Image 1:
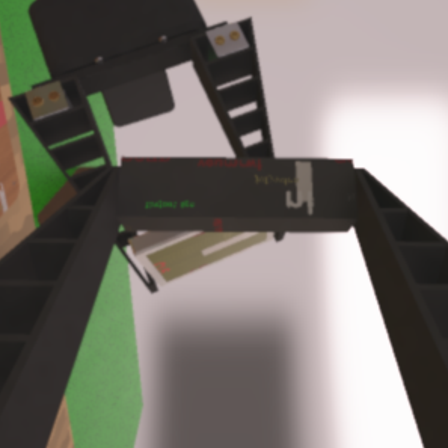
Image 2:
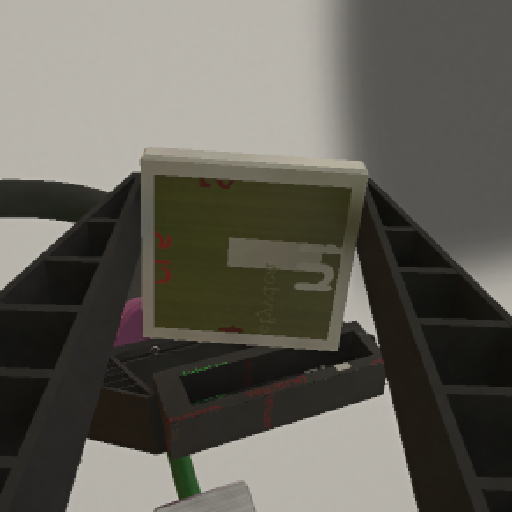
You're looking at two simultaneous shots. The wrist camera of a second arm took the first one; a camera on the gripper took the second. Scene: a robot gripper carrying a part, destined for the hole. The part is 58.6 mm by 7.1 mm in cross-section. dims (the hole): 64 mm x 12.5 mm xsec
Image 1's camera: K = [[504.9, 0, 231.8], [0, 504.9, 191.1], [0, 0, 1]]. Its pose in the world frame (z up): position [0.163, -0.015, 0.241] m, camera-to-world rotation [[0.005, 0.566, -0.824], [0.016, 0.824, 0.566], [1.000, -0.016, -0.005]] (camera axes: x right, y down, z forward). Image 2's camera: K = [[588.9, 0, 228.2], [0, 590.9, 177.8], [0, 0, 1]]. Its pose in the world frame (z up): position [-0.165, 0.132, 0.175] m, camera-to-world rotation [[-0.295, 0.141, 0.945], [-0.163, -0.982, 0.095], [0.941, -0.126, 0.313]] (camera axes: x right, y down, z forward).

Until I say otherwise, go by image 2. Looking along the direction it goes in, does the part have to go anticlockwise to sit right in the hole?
Yes
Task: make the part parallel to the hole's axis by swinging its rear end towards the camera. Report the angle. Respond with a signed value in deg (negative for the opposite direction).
1
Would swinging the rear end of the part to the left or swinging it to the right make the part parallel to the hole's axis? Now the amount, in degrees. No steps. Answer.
left, 1 degree
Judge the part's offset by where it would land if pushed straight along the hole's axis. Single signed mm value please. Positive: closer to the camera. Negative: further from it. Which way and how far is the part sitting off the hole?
6.4
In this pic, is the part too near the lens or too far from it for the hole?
Too near
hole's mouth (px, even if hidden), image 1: x=242, y=203
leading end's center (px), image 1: x=203, y=217
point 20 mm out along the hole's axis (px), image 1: x=241, y=220
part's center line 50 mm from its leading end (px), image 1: x=213, y=251
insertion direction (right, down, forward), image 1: [-0.01, -0.36, -0.93]
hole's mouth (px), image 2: x=279, y=365
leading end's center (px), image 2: x=239, y=338
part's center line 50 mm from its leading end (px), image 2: x=251, y=193
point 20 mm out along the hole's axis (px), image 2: x=283, y=317
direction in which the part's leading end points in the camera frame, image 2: [-0.05, 0.90, 0.44]
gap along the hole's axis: 15.7 mm
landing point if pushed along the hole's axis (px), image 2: x=238, y=376
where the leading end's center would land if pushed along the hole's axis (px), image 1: x=201, y=203
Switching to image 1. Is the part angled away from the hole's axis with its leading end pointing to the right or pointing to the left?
left
